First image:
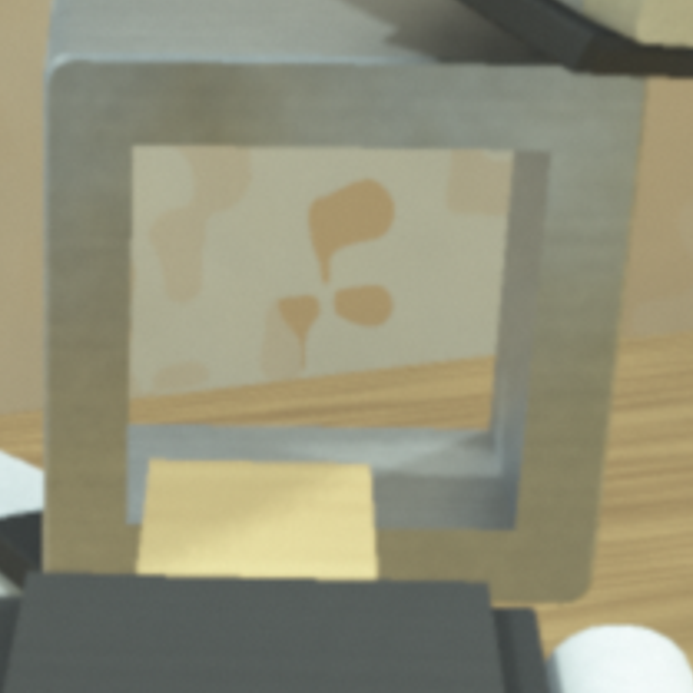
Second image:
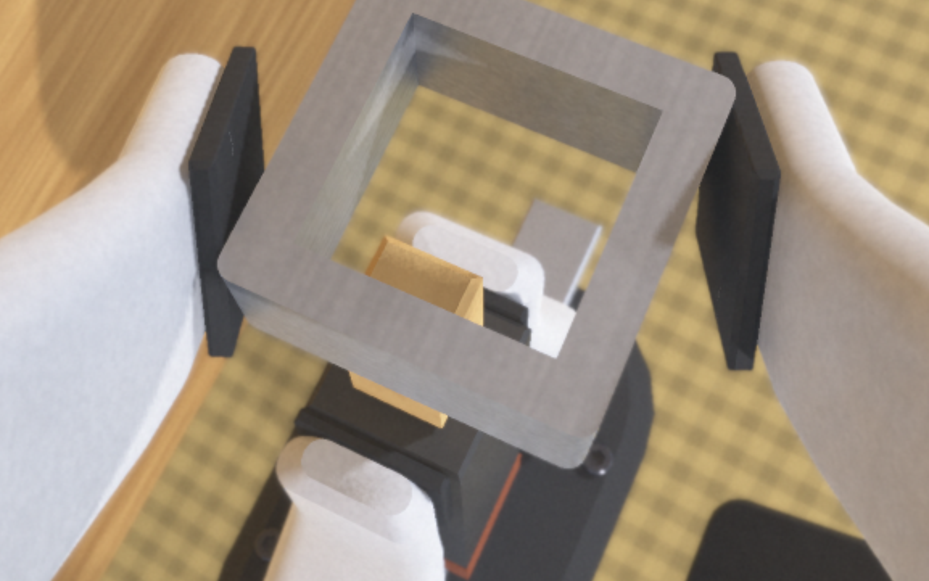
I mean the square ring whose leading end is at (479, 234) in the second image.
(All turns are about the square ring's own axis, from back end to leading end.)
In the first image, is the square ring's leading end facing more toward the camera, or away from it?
Toward
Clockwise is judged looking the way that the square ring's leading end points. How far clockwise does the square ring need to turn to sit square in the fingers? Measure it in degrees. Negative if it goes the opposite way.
-23
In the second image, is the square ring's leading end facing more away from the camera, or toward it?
Away
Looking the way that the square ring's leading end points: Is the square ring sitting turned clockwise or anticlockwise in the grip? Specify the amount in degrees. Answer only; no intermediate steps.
23° clockwise
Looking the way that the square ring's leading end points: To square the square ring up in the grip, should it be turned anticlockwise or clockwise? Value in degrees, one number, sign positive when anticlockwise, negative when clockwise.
23
